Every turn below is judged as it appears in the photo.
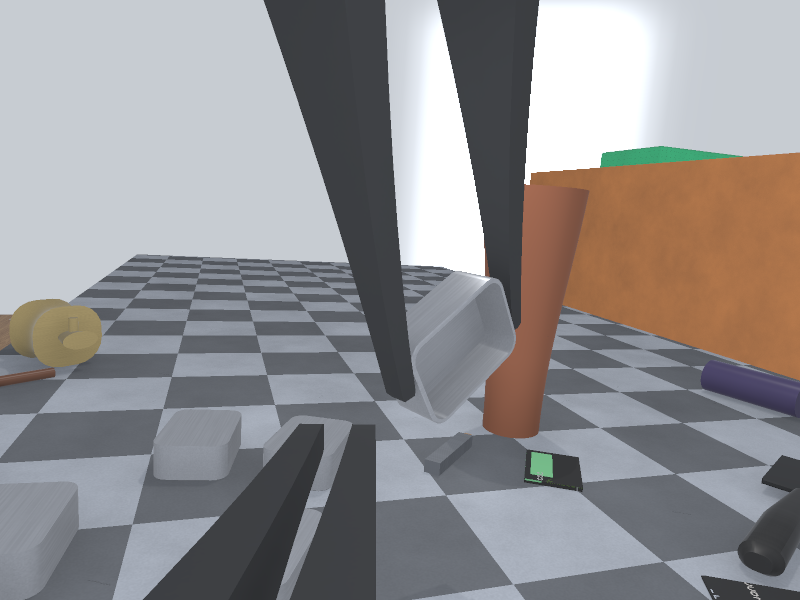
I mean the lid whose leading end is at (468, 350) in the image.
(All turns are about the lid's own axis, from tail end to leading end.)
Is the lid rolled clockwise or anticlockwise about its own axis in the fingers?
Anticlockwise
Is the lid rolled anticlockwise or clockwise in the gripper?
Anticlockwise
